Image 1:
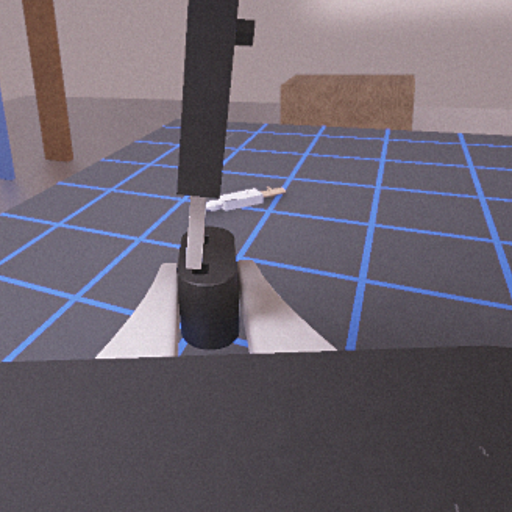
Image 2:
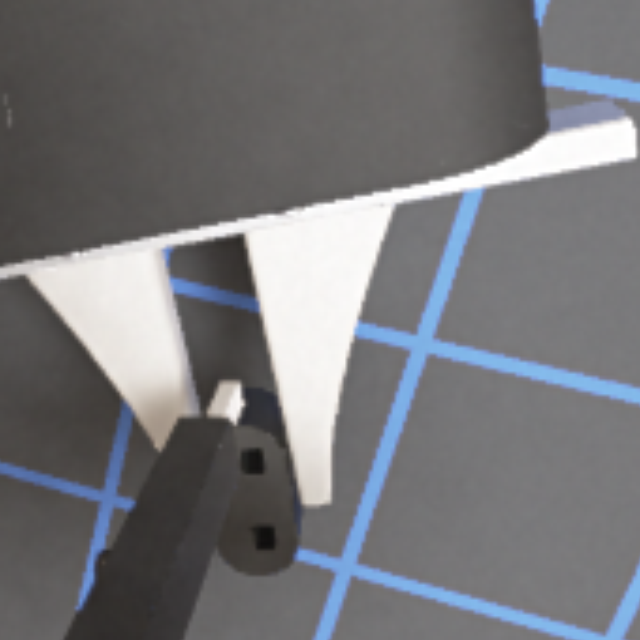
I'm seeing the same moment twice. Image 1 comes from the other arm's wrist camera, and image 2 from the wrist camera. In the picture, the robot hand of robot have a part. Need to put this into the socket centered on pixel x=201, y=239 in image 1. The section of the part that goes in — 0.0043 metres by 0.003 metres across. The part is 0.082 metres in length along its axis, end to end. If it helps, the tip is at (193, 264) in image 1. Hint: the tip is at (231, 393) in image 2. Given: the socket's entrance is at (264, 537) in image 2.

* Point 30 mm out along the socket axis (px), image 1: (195, 132)
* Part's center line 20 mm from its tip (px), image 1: (201, 166)
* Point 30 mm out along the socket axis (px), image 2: (248, 635)
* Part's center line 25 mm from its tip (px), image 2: (194, 482)
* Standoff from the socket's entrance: 11.5 mm
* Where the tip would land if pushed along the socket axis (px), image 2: (239, 367)
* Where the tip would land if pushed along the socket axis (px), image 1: (196, 315)
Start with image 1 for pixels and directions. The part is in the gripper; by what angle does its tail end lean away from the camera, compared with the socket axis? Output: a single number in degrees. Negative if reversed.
6
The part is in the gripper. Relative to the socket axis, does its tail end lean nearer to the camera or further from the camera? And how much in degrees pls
6° further
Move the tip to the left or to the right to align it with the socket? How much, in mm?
2.2 mm right
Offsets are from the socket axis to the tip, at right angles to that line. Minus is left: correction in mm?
2.2 mm
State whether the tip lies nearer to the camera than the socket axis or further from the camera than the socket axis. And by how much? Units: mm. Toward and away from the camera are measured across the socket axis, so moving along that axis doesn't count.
33.0 mm nearer
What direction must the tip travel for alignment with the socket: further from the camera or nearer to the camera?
Further
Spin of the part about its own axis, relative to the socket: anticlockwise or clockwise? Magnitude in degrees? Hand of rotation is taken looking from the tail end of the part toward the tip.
Hard to tell from this view: somewhere between 6° clockwise and 29° anticlockwise. I'd look again from closer, or from another side.
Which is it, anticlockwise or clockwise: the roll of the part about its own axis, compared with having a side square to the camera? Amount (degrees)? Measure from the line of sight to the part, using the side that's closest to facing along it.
Can't tell exactly from this view: probably between 9° clockwise and 26° anticlockwise. I'd look again from closer, or from another side.
